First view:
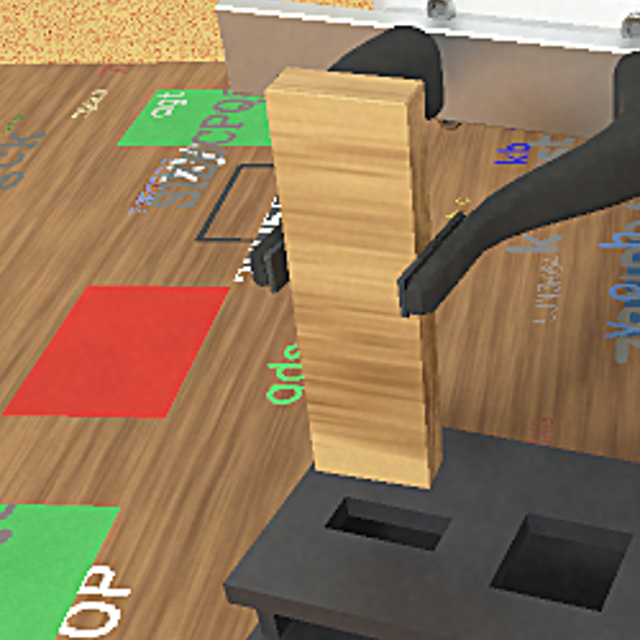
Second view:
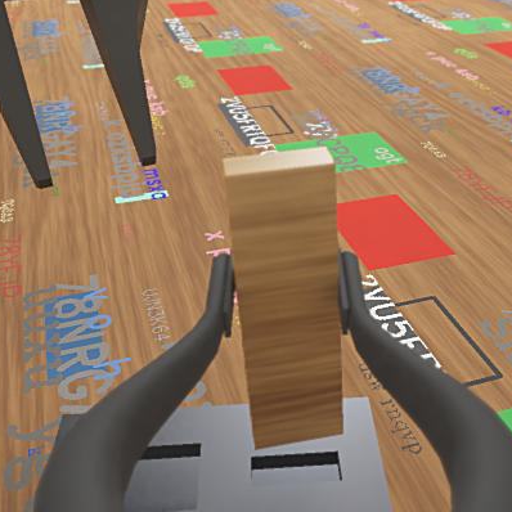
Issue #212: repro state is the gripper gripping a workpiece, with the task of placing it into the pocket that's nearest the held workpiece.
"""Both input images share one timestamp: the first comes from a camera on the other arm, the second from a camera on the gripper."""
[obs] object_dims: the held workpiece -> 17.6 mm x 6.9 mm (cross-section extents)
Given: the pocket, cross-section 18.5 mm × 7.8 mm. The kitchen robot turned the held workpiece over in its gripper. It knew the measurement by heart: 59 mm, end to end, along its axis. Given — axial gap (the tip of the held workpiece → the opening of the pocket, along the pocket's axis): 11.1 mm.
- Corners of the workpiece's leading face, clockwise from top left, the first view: (331, 443), (442, 460), (429, 490), (315, 471)
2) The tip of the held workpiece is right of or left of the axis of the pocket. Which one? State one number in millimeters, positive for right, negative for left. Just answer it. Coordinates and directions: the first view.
0.0
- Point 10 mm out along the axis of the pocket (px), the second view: (295, 432)
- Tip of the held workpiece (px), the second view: (296, 430)
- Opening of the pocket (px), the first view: (388, 523)
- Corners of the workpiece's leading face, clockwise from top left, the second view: (250, 425), (336, 410), (343, 435), (255, 451)
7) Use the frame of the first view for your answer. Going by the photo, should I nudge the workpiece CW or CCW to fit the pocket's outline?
Nudge it 6.1° CW.
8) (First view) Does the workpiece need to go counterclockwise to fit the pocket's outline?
No
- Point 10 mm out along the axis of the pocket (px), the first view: (380, 473)
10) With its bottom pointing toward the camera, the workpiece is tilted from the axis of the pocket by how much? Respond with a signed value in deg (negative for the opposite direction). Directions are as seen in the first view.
-1.2
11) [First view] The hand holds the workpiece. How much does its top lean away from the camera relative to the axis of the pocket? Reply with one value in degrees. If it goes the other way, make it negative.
-1.2
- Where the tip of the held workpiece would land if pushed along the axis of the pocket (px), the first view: (387, 521)
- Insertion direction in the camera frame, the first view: [0.05, 0.76, 0.64]
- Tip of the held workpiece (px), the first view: (379, 466)
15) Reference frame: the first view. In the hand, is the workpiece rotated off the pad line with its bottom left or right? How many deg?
Left, 2.7°
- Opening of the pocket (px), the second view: (295, 468)
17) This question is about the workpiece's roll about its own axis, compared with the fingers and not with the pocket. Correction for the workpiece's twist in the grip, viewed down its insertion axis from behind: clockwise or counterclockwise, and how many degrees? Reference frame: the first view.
Clockwise 8.6°
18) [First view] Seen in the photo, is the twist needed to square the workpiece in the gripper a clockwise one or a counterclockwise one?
It's a clockwise twist.
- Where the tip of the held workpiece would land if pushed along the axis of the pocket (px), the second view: (297, 469)
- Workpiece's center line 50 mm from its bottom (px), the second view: (281, 211)
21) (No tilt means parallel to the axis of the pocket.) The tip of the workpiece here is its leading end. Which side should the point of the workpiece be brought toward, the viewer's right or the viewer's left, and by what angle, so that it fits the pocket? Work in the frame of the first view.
The viewer's right, 2.5°
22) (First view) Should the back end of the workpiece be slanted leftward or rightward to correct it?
It should be slanted leftward.
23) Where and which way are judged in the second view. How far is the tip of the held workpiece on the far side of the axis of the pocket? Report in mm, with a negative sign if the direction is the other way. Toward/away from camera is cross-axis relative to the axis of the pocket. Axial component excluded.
-0.3
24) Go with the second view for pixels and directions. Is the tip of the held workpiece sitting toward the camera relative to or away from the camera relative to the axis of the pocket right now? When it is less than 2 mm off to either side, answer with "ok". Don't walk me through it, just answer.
ok
